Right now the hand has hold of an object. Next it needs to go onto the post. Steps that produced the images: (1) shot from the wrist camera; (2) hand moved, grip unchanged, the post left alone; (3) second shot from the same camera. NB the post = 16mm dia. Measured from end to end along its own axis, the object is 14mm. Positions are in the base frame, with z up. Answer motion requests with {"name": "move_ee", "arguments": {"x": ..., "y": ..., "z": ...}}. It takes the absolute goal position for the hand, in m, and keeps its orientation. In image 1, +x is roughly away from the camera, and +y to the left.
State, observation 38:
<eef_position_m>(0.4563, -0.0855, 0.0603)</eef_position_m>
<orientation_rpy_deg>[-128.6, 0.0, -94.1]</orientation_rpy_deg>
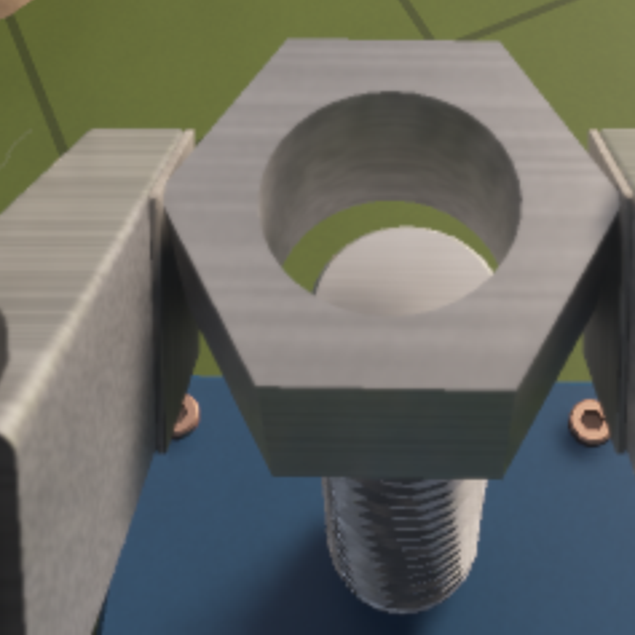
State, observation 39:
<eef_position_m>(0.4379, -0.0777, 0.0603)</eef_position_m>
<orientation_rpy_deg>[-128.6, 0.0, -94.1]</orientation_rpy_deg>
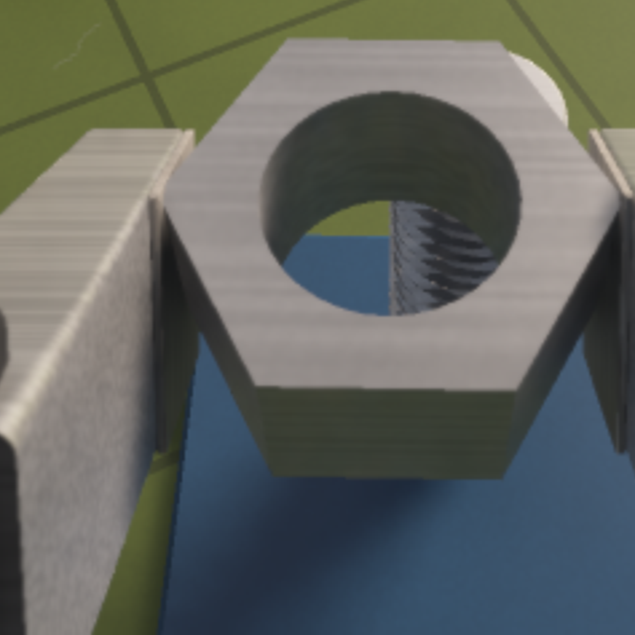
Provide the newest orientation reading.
[-128.6, 0.0, -94.1]

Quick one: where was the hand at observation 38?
(0.4563, -0.0855, 0.0603)
